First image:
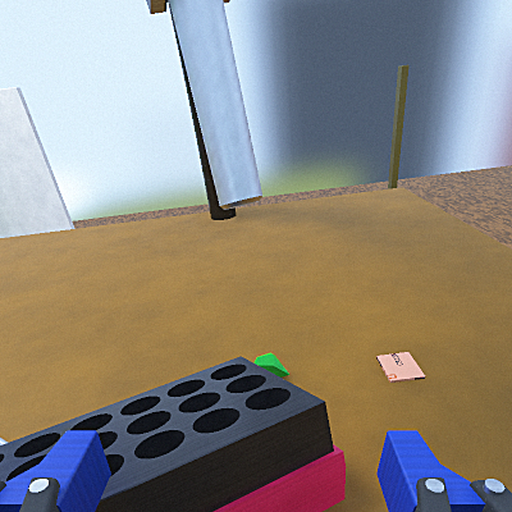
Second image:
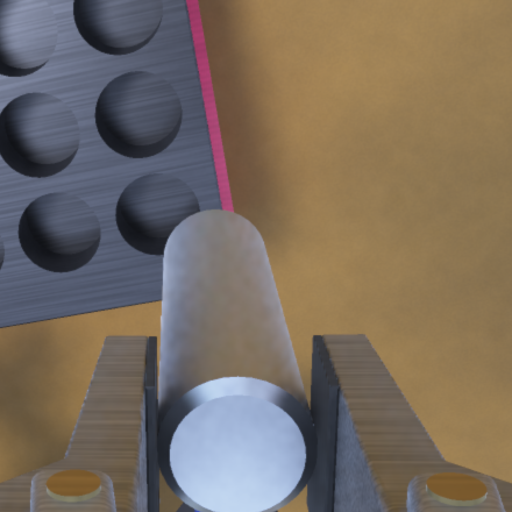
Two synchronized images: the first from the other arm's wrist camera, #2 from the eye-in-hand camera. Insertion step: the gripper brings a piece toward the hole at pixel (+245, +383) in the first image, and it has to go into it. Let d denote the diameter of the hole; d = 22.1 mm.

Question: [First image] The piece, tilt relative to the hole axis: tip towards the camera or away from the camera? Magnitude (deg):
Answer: 0°

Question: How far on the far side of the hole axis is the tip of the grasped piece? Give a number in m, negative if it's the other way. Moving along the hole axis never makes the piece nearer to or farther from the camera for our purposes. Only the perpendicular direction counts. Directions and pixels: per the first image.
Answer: -0.0090

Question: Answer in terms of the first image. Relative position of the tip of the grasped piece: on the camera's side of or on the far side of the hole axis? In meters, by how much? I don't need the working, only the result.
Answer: Camera's side, 0.0090 m
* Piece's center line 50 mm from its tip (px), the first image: x=209, y=57
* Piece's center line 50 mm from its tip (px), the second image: x=226, y=361
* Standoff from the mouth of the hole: 0.0827 m
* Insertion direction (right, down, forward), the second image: [0.10, -0.34, 0.93]
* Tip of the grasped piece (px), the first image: x=242, y=205
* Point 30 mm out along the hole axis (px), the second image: x=133, y=137
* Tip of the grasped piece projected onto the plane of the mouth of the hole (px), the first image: x=281, y=381
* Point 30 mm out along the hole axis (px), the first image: x=231, y=329
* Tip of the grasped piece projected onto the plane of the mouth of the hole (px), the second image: x=203, y=161
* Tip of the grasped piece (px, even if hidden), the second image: x=214, y=256
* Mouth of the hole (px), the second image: x=138, y=115
